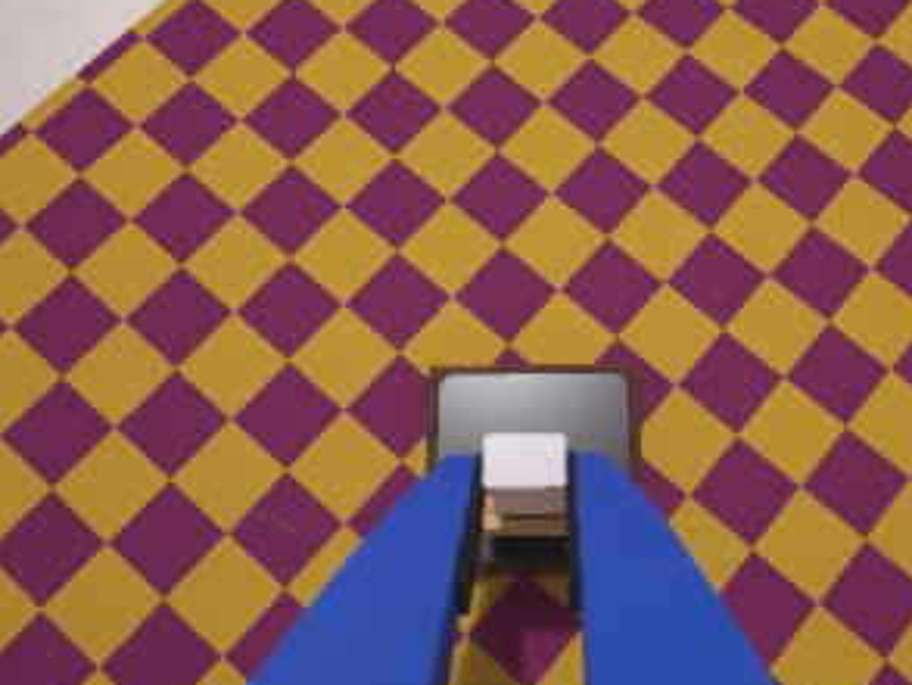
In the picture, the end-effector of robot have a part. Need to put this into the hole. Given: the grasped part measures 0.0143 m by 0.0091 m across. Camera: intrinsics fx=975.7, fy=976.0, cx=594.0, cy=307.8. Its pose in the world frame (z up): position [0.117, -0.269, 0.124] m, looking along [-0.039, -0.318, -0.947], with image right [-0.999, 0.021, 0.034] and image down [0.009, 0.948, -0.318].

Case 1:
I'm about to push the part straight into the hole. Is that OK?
Yes. It's lined up and straight, so push it straight in.
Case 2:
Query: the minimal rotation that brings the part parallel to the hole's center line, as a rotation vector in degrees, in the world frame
[0, 0, 0]
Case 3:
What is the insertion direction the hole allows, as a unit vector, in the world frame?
[0.00, 0.00, -1.00]
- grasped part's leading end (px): [530, 491]
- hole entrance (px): [532, 492]
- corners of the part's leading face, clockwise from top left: [497, 470], [564, 469], [564, 512], [497, 513]
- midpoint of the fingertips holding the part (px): [526, 465]
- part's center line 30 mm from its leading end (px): [526, 468]
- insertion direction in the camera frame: [-0.03, 0.32, 0.95]
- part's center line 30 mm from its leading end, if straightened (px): [526, 468]
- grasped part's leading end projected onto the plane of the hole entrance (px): [531, 492]
